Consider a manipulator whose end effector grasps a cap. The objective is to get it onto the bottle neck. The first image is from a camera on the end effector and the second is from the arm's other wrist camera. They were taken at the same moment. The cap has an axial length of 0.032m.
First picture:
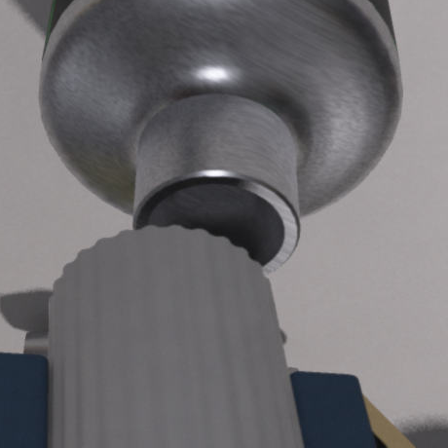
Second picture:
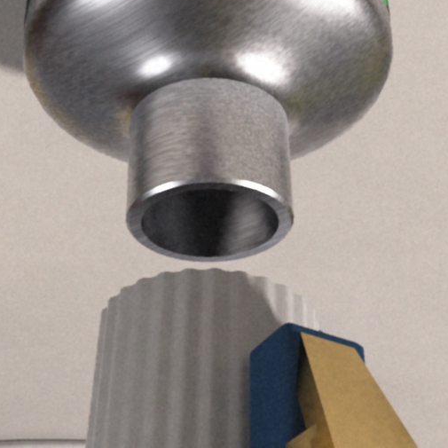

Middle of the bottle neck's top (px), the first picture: (215, 232)
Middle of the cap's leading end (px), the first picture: (160, 308)
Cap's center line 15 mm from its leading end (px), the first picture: (171, 431)
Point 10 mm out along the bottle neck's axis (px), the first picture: (215, 308)
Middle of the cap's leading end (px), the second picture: (209, 329)
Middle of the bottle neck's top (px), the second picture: (210, 225)
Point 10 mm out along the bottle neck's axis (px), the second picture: (211, 316)
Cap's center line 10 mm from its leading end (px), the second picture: (206, 422)
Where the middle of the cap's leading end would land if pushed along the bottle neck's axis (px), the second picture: (208, 251)
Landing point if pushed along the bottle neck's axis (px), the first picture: (163, 242)
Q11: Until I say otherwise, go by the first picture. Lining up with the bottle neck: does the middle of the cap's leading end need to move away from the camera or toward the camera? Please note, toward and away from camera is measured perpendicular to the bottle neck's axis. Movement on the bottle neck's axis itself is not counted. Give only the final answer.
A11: Toward
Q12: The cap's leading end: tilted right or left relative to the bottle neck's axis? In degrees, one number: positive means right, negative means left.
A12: -6
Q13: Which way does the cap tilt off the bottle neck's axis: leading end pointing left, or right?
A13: Left
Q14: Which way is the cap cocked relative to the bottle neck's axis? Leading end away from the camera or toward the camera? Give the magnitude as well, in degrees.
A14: Away, 4°
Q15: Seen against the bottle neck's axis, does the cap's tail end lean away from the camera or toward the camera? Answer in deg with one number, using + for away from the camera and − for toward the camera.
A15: -4
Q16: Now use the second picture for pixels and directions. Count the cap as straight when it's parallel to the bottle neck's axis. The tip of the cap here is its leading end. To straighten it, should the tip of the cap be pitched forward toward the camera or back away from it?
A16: The tip should be pitched forward toward the camera.
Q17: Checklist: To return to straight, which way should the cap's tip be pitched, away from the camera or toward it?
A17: The tip should be pitched 7° toward the camera.
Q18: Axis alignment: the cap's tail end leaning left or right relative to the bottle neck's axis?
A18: Left
